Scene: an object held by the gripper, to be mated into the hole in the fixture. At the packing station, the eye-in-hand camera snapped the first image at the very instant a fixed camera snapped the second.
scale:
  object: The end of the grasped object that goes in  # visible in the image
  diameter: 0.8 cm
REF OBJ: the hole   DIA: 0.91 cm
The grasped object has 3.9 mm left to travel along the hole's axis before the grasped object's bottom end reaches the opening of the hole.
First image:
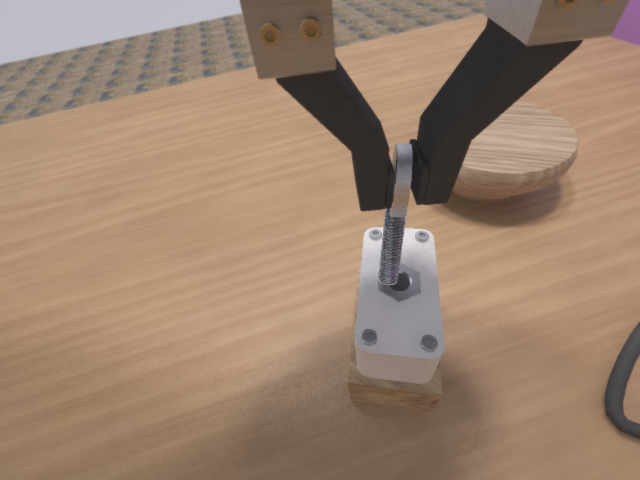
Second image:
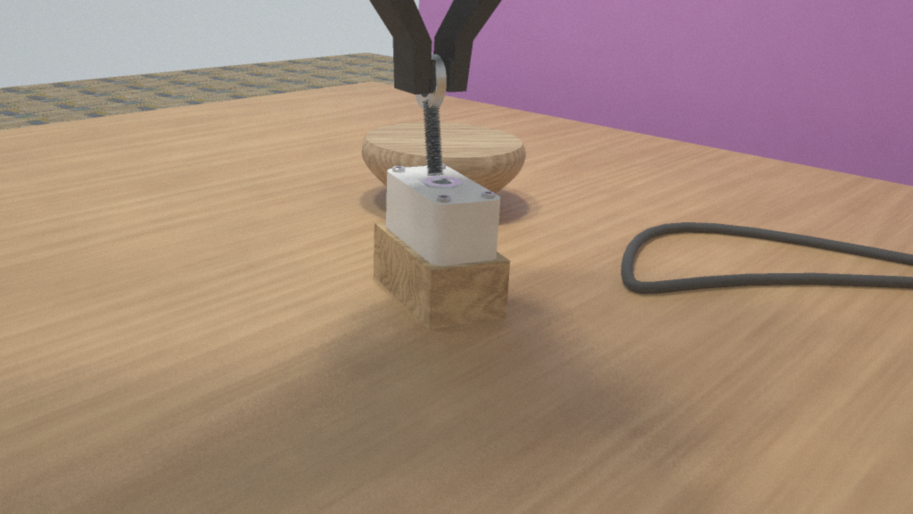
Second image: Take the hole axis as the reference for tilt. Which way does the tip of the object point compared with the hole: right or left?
Right
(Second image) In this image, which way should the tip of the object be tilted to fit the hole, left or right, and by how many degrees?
Left, 6 degrees
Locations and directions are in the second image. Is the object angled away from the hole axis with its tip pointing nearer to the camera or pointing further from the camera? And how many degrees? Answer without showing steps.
19 deg nearer
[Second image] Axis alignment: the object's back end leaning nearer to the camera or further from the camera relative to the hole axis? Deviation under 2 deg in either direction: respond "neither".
further
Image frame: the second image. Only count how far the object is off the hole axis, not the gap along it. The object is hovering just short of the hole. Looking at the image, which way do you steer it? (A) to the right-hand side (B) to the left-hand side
A
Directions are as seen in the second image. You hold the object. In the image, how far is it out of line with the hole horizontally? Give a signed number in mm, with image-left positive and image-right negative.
+3.2 mm
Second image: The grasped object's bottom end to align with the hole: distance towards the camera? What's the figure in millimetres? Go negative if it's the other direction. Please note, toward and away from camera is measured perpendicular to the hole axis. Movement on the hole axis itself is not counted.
-4.2
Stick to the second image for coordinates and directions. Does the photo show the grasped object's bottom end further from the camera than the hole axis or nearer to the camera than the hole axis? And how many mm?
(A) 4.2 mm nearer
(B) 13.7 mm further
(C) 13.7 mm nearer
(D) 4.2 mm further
A
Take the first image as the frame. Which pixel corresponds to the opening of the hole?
(399, 280)
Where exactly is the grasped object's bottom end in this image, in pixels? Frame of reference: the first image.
(388, 279)
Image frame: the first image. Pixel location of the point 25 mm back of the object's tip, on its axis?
(394, 225)
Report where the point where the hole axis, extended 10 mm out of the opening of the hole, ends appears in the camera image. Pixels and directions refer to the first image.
(400, 266)
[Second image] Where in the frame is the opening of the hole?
(442, 181)
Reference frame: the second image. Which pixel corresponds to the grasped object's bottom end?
(435, 174)
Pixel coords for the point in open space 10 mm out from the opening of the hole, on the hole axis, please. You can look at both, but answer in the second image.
(443, 159)
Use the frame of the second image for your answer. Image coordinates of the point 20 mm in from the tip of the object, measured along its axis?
(432, 130)
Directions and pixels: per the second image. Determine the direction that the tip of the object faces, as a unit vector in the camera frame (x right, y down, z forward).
[0.06, 1.00, 0.02]
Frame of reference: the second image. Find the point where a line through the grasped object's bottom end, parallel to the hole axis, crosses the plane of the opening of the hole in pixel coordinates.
(434, 183)
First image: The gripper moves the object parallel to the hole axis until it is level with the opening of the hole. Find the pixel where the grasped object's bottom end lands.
(387, 284)
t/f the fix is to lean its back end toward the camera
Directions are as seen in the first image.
true
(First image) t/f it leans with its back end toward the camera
false
